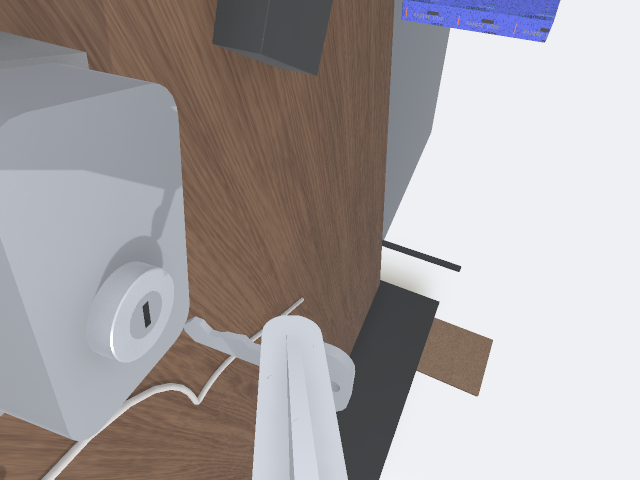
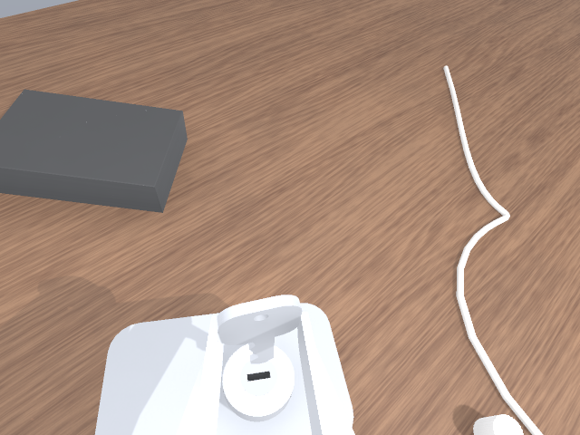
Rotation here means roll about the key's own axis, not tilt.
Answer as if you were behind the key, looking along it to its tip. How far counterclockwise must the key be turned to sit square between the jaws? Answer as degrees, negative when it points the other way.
-10
